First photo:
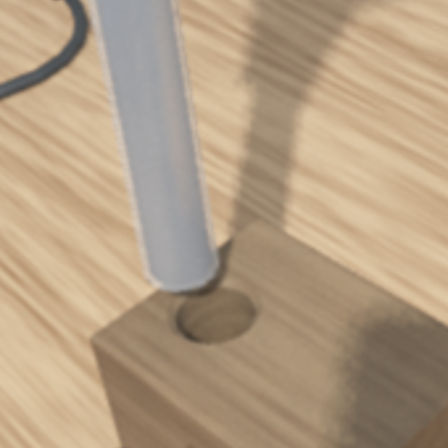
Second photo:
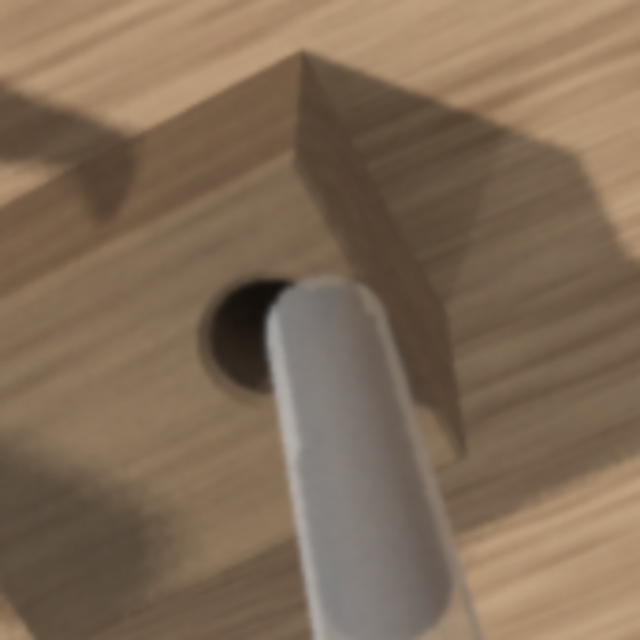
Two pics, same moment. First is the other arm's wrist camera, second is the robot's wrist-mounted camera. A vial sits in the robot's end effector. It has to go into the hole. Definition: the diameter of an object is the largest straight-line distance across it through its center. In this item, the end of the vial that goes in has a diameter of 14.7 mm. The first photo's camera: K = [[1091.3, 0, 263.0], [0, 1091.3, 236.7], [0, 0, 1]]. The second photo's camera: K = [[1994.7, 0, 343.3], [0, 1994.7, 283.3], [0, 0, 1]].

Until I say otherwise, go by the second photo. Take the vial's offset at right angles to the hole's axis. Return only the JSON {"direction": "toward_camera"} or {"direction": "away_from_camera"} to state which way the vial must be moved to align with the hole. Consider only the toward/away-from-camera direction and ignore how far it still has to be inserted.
{"direction": "away_from_camera"}
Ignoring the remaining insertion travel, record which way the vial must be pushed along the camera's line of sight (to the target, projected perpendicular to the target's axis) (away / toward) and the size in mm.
Away, 4.4 mm
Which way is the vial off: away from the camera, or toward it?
toward
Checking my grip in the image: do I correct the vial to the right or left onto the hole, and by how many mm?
Left, 6.8 mm
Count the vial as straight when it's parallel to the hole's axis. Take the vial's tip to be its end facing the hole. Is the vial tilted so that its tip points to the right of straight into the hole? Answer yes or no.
no
